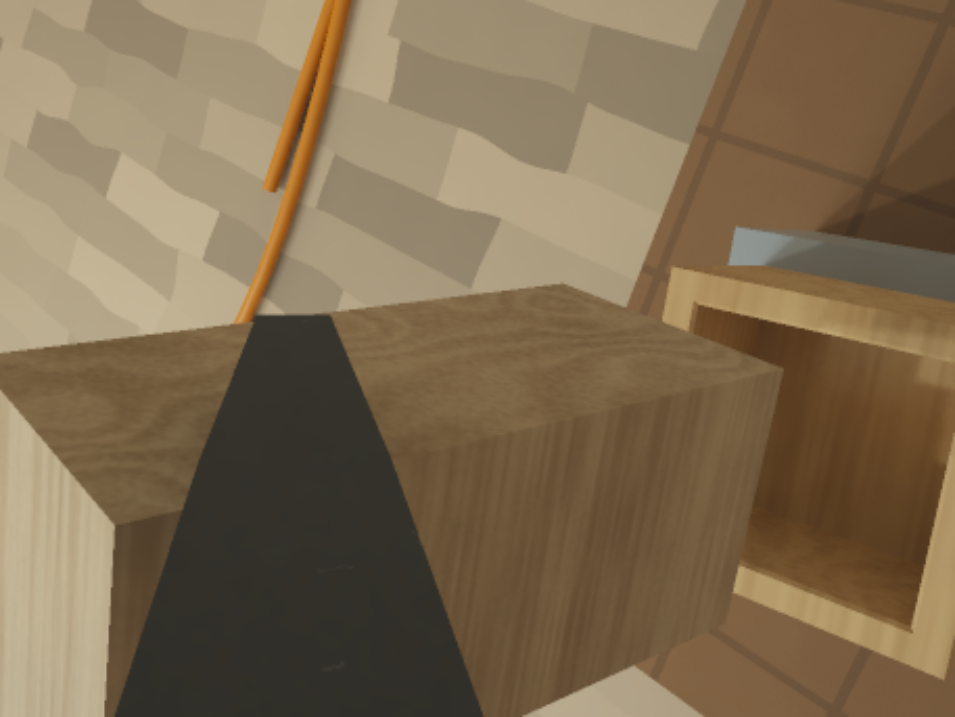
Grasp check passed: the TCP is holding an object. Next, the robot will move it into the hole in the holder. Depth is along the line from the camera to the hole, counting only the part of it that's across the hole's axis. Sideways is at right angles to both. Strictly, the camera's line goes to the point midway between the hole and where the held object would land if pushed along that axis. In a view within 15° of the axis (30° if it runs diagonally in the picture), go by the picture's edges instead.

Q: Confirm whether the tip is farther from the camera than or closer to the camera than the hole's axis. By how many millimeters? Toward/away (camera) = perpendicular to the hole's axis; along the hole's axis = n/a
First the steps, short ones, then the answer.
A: Tip at [638, 441], hole at [796, 455]
Gap along the axis ≈ 39.8 mm
Pushed straight in, it lands at [734, 413]
Its miss has a component of 37.5 px farther from the camera
Scale that way ≈ 5.42 px/mm
Offset = 37.5 / 5.42 = 6.9 mm
Answer: 6.9 mm farther
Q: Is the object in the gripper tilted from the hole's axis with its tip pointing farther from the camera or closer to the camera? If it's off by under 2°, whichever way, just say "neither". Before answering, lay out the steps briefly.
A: If it were straight, the object would be seen about 27° from end-on
It's seen about 40° from end-on
Its back end leans 40 - 27 = 13° farther from the camera, so its tip points closer to the camera
Answer: Closer
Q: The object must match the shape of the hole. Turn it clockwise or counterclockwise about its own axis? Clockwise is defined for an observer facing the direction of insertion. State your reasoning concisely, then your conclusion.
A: Across its tip, its midline runs from [616, 554] to [662, 321]
Matched to the hole, that would run from [624, 559] to [654, 318]
So it's rolled about 4° clockwise
Answer: Counterclockwise
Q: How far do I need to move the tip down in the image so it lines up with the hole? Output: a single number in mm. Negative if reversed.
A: +10.4
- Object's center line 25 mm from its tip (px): [526, 471]
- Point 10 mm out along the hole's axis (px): [776, 463]
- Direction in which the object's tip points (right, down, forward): [0.83, -0.06, 0.56]
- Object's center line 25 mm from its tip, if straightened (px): [558, 465]
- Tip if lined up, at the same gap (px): [707, 493]
